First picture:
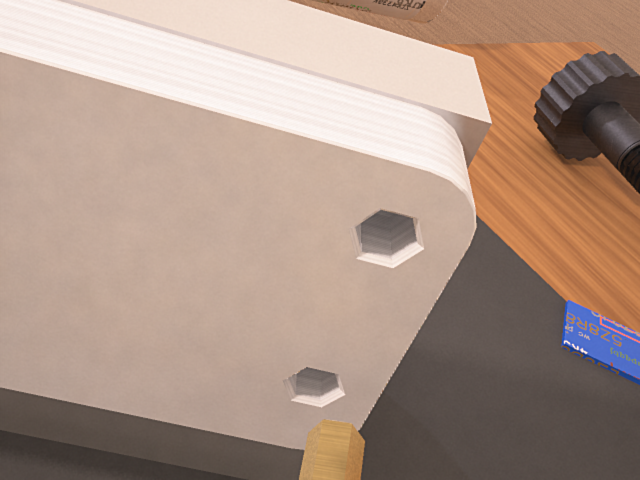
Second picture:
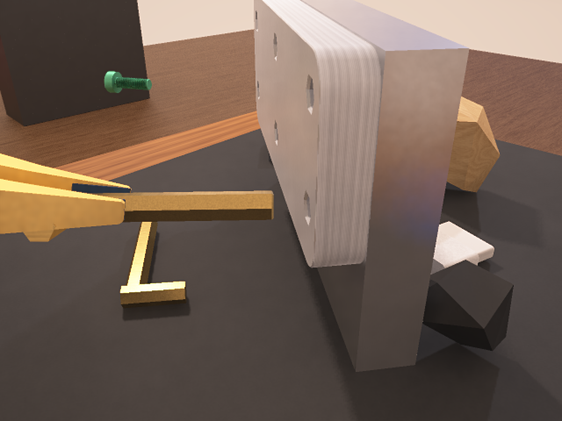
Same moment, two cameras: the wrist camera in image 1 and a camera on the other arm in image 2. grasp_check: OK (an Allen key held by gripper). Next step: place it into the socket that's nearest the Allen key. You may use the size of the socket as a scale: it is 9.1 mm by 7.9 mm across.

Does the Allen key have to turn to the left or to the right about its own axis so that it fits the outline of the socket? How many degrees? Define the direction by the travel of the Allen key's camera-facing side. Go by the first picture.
Right, 16°

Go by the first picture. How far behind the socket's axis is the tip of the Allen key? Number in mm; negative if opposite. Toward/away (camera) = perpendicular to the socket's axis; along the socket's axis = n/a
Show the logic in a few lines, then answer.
The first picture: tip at [336, 434], socket at [314, 387]
The second picture: tip at [273, 205], socket at [307, 207]
Let g be the gap along the axis, d the offset away from the first picture's camera, and s the offset to the right in the first picture
s ≈ 3.9 mm
In the first picture it looks 6.8 mm out along the axis: 0.79 g + 0.61 d - 0.01 s = 6.8
In the second picture it looks -1.5 mm across the axis (down is positive): 0.97 d + 0.22 s = -1.5
Solving: g = 10.5 mm, d = -2.4 mm
Answer: -2.4

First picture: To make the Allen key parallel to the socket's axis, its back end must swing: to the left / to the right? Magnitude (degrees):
Right, 7°
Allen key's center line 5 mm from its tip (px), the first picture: [332, 461]
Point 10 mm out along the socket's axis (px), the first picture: [311, 439]
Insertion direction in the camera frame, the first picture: [0.05, -0.65, 0.76]
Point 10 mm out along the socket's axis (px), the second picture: [273, 210]
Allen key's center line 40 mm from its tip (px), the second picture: [133, 207]
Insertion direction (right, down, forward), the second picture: [0.99, -0.07, 0.13]
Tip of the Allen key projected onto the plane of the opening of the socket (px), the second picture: [309, 202]
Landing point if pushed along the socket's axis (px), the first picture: [338, 379]

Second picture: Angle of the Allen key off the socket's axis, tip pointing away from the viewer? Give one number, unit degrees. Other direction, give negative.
-6

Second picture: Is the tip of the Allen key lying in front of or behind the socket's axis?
In front

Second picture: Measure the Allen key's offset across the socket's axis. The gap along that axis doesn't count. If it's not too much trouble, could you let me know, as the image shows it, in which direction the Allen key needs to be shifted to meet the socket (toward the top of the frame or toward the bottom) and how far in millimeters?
Toward the bottom of the frame, 1.5 mm
